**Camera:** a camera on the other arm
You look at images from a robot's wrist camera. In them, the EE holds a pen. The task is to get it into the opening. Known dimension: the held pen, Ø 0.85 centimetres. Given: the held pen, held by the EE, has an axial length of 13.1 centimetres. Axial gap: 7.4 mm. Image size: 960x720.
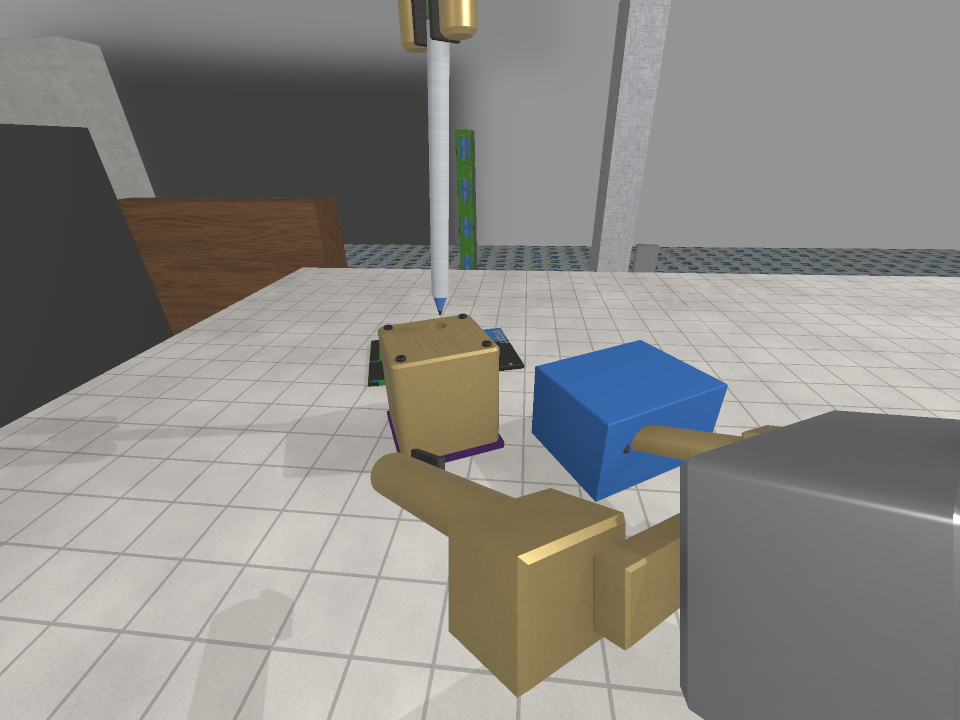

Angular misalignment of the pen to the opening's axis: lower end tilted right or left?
Left
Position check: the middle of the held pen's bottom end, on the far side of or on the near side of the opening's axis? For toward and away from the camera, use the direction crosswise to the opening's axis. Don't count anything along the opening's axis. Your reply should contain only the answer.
Near side
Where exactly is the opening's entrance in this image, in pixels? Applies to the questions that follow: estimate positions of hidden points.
(435, 325)
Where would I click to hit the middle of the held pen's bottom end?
(440, 315)
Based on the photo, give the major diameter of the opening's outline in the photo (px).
21 px
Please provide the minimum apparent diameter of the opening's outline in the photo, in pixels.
8 px
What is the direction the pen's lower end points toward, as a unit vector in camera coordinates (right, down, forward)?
[-0.04, 0.88, 0.48]
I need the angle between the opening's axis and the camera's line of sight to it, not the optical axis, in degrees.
67°
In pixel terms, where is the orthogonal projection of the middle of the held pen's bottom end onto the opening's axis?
(434, 312)
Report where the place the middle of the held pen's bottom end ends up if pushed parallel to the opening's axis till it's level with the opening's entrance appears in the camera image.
(441, 328)
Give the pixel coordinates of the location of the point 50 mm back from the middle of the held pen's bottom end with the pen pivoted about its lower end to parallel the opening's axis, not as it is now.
(433, 212)
